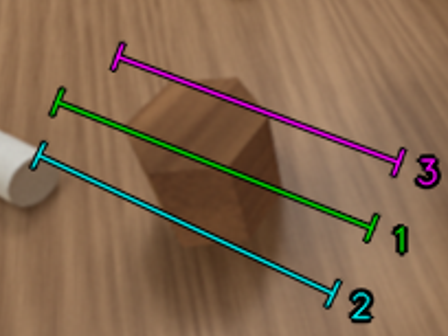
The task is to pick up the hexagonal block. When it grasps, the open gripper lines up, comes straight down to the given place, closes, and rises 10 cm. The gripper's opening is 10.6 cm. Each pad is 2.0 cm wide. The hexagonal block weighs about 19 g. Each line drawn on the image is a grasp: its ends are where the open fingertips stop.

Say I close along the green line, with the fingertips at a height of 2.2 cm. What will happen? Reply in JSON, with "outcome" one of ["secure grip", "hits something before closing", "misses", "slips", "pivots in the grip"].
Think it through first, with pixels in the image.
Open fingertips: (57, 102) and (371, 228)
Way in: clear.
The fingers overlap it by 1.2 cm from their tips.
Width at the pads: 3.2 cm
Once gripped, the pads press on it head-on.
Weight: about 19 g
Center of mass: (210, 161), 0.4 cm horizontally from the middle of where it's gripped
The pads can hold that.
Answer: {"outcome": "secure grip"}
